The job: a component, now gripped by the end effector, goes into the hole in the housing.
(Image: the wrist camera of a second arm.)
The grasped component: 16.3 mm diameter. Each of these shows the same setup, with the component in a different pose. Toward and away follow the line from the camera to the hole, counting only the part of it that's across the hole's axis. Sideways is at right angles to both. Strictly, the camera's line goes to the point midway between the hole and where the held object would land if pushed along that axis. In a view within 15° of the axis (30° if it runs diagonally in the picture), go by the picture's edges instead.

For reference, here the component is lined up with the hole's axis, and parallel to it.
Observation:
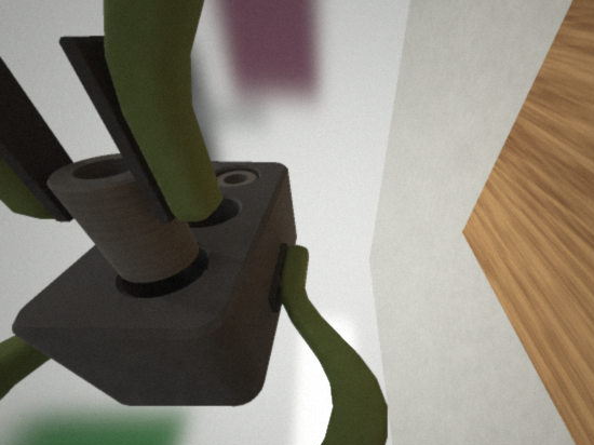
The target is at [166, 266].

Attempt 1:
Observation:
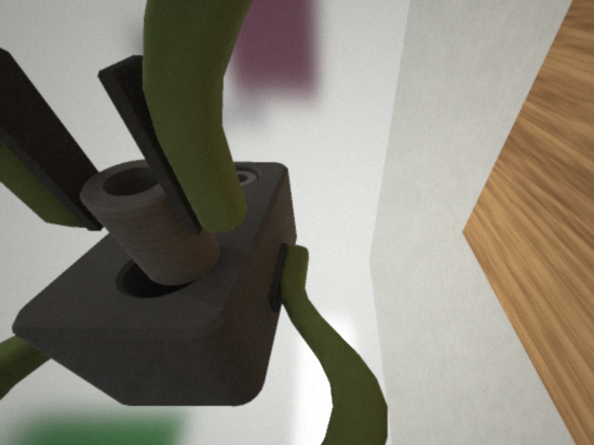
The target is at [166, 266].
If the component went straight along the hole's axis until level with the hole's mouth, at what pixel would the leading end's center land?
[186, 261]

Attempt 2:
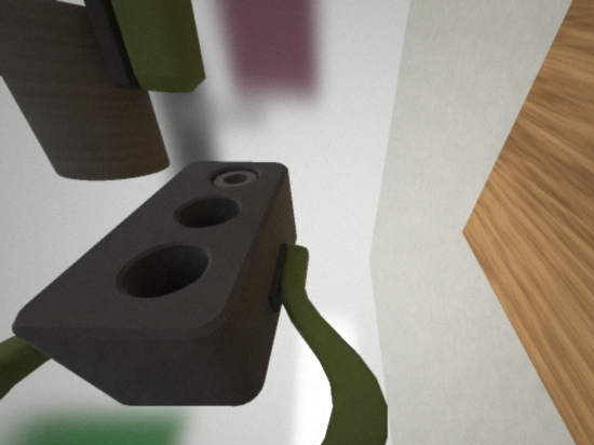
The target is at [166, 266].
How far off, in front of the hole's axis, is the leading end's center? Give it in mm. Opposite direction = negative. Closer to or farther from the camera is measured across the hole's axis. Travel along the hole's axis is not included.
-0.4
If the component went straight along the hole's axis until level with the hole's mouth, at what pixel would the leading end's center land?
[173, 262]

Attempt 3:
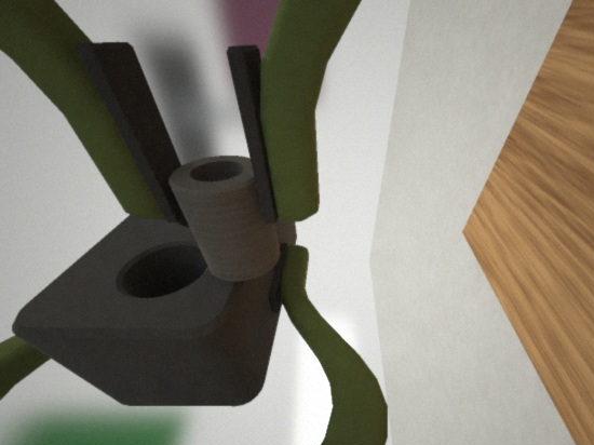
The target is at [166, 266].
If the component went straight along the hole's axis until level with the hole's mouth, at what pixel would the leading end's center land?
[247, 263]

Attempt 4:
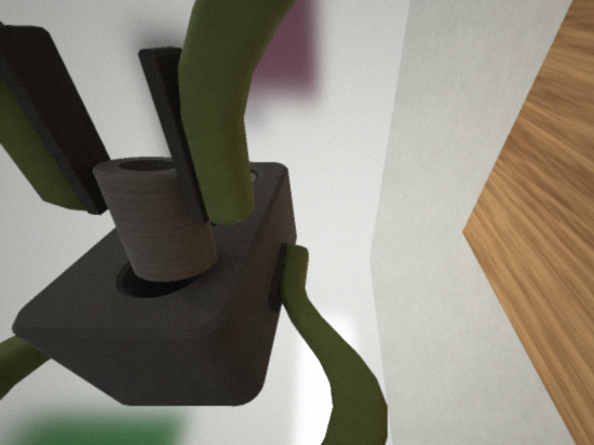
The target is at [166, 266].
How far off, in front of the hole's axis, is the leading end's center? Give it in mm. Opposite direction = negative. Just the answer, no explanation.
3.8
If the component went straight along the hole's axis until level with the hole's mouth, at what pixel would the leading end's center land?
[183, 269]

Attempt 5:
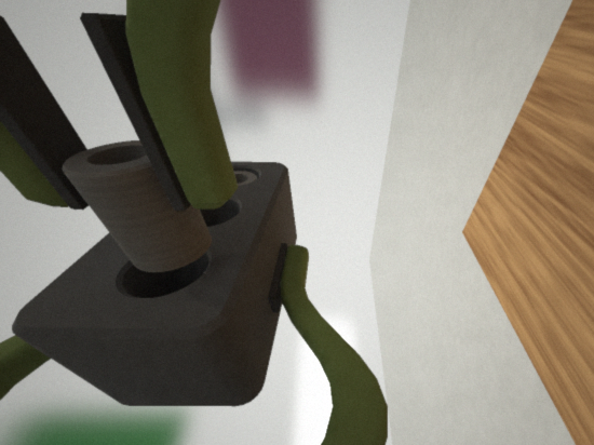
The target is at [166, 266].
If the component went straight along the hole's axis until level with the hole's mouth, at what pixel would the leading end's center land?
[182, 263]

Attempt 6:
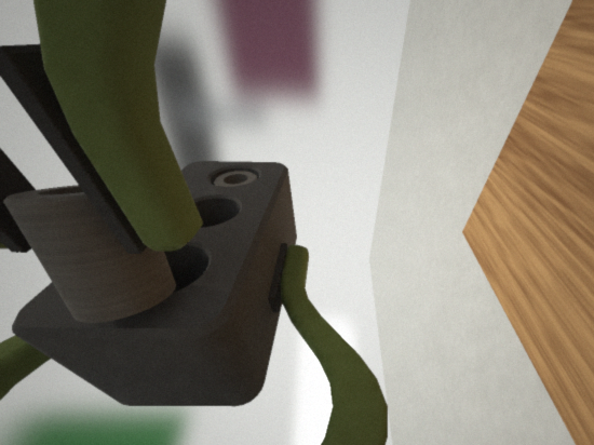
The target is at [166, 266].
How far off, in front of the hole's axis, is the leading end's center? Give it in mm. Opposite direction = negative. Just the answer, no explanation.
7.7
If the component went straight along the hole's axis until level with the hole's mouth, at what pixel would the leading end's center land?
[135, 304]

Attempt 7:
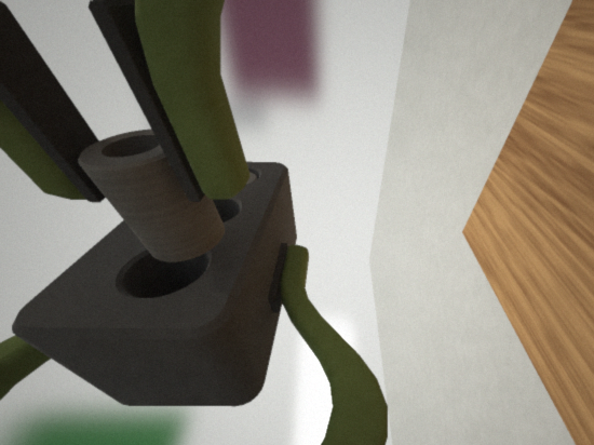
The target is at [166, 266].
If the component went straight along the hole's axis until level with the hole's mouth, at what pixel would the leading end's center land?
[198, 257]
